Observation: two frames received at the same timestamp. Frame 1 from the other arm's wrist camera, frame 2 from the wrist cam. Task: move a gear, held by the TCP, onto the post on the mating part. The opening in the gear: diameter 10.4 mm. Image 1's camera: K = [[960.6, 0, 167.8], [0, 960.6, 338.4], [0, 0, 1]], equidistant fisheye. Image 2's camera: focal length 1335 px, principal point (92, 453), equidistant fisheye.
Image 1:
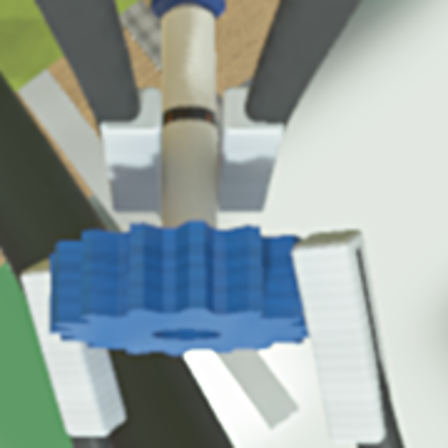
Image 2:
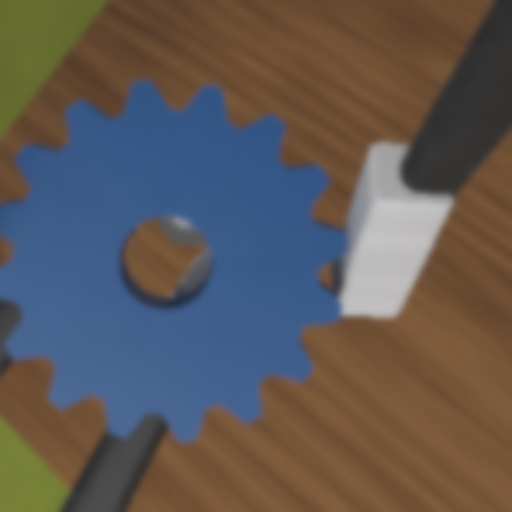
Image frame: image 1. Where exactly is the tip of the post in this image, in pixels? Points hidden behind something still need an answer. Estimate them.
(189, 261)

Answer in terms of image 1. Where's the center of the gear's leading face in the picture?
(186, 258)

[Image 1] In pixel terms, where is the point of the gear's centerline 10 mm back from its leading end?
(186, 323)

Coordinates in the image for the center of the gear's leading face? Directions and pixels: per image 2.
(168, 254)

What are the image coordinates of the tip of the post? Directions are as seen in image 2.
(192, 211)

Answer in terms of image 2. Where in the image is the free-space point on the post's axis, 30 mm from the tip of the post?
(186, 227)

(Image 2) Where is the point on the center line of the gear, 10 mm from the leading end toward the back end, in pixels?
(165, 261)

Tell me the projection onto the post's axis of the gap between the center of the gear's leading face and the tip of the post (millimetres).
0.9

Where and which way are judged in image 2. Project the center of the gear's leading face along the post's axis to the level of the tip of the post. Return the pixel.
(168, 253)

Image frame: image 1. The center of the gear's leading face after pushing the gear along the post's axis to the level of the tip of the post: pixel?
(186, 252)

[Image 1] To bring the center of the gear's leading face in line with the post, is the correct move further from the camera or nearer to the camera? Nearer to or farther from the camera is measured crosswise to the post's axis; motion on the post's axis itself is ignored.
further

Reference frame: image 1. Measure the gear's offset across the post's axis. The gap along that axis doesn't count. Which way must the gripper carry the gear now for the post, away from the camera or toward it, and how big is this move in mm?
Away from the camera, 5.8 mm.
